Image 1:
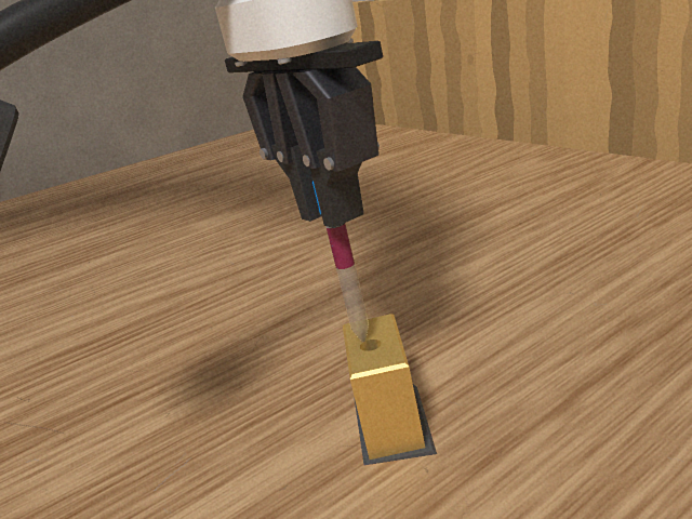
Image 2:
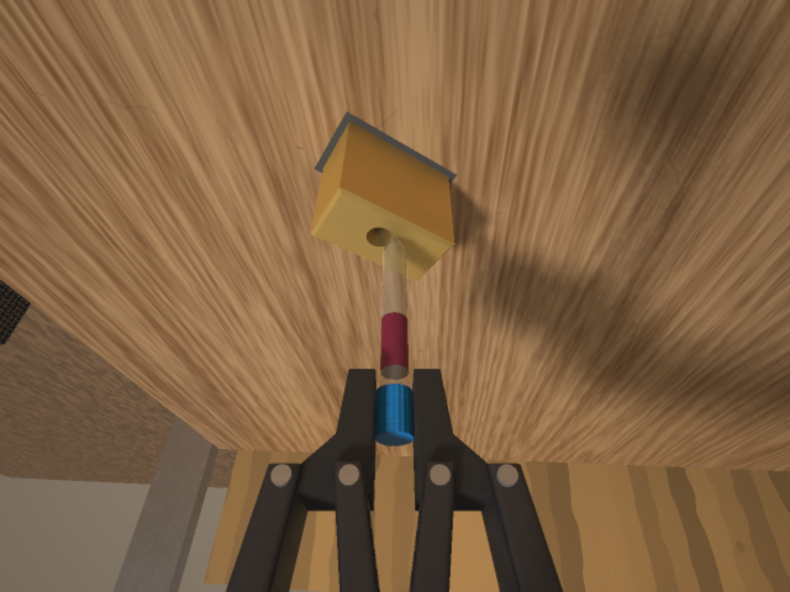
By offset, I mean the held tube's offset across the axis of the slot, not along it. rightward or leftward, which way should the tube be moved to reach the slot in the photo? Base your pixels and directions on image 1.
rightward

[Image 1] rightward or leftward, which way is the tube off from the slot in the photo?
leftward

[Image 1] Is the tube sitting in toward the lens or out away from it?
out
